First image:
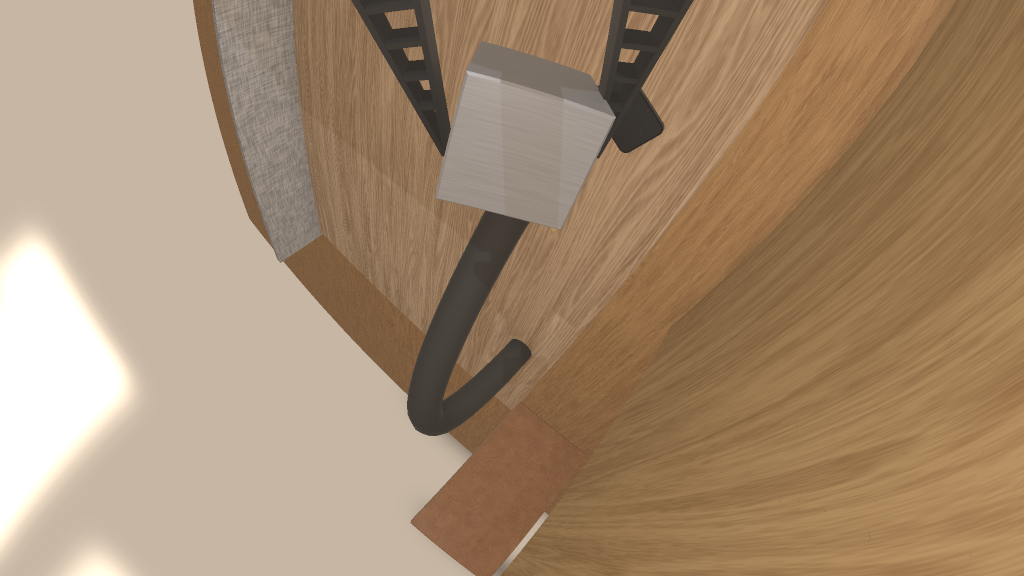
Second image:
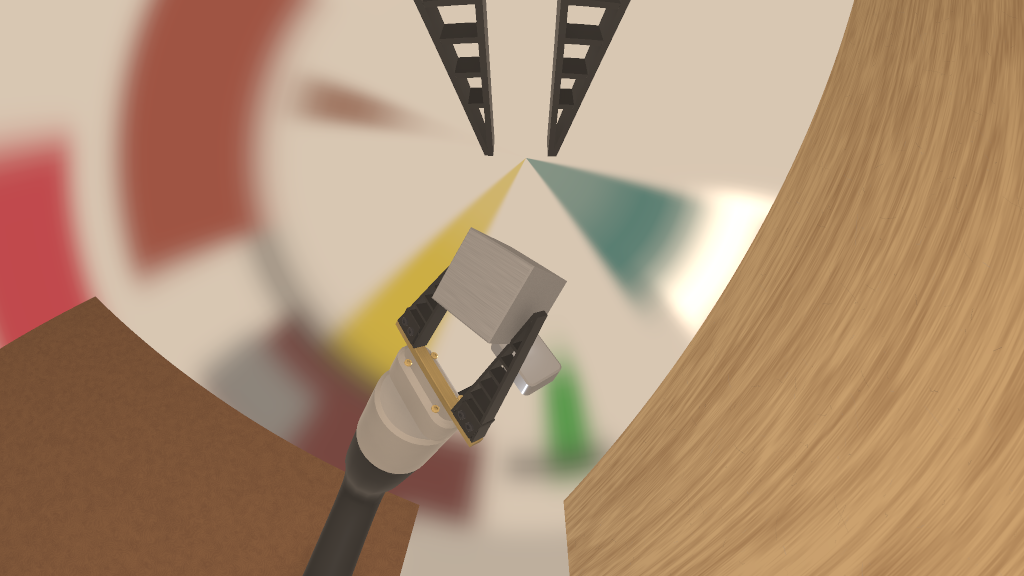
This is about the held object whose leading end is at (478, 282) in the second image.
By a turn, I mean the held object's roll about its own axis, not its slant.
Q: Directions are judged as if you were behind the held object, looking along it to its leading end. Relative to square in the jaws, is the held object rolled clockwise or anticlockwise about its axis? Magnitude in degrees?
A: Clockwise, 17°

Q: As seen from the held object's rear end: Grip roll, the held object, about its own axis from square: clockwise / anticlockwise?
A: Clockwise

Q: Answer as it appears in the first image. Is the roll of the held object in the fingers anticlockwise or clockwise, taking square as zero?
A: Clockwise

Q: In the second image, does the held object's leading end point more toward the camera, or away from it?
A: Toward
